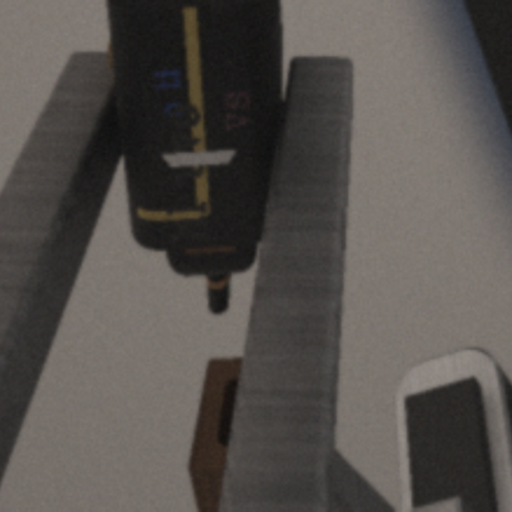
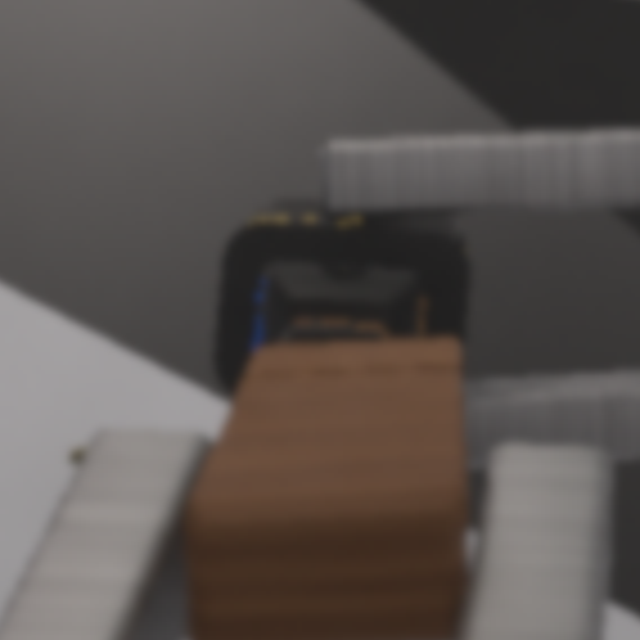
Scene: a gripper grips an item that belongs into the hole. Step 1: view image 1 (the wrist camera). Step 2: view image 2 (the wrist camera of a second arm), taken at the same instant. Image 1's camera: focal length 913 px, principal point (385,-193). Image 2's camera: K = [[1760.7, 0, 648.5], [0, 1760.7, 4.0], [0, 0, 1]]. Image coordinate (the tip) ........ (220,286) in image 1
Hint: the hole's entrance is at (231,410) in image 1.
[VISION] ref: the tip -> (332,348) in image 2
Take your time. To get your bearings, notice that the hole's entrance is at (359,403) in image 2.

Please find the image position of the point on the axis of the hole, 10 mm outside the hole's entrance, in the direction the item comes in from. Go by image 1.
(223,364)
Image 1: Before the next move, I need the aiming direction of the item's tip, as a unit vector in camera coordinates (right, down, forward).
[-0.02, 0.93, 0.38]
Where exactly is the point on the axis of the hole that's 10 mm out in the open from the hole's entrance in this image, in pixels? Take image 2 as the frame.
(364,373)
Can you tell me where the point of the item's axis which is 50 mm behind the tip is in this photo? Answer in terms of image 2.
(353,283)
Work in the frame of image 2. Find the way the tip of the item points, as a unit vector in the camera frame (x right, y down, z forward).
[0.13, -0.04, -0.99]
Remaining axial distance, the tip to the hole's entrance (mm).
21.5 mm
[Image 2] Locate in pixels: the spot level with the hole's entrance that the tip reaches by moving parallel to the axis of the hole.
(316,408)
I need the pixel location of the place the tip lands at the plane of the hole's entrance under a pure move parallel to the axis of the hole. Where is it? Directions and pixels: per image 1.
(237,387)
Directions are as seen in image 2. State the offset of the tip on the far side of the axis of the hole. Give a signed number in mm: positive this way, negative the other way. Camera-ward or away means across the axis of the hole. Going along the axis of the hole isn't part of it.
1.1
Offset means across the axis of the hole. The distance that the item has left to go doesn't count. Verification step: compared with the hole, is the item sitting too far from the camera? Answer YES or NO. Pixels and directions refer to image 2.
YES
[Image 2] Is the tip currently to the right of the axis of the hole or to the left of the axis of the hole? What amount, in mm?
left, 3.3 mm
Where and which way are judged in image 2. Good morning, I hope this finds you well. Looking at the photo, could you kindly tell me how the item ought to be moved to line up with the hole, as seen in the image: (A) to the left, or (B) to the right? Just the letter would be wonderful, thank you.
B
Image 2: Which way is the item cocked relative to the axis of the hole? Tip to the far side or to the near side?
near side
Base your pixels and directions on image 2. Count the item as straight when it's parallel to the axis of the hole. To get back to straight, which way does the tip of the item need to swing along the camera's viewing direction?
Away from the camera
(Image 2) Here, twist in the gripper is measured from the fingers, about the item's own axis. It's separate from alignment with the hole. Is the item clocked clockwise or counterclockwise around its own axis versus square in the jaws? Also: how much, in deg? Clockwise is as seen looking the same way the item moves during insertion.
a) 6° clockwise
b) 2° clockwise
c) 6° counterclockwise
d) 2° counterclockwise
c
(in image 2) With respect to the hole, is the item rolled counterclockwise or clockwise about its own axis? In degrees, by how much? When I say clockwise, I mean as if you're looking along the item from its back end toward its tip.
counterclockwise, 6°
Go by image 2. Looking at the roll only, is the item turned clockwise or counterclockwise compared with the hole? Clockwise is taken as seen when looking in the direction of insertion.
counterclockwise
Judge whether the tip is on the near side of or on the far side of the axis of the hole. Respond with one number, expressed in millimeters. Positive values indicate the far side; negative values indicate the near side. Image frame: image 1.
3.2
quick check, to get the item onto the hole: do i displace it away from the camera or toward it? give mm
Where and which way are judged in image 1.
toward the camera, 3.2 mm
